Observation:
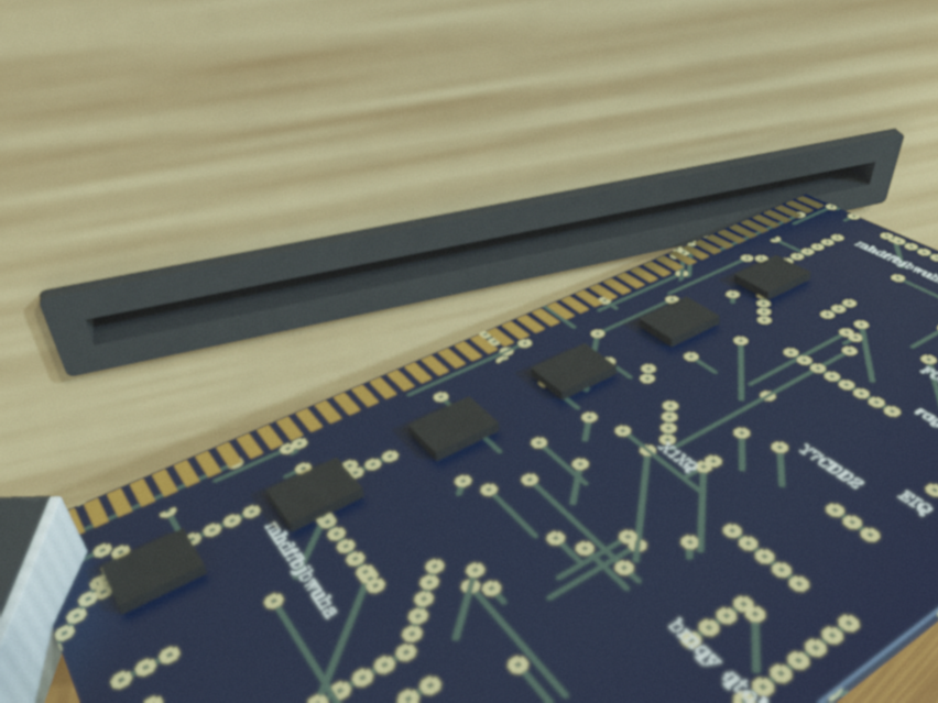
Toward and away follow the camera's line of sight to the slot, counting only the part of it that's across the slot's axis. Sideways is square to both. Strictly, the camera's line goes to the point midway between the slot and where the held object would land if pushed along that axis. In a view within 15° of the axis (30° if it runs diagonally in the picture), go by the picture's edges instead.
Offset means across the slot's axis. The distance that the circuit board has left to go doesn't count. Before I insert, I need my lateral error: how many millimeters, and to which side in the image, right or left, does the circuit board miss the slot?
8.2 mm, left
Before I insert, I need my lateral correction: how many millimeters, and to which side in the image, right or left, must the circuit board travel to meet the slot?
8.2 mm, right
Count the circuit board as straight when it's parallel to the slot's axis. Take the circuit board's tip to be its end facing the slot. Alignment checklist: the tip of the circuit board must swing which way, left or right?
right
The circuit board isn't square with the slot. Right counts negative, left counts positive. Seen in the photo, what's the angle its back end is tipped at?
-17°
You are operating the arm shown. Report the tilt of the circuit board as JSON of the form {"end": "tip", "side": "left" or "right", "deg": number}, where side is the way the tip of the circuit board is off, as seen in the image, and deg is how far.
{"end": "tip", "side": "left", "deg": 17}
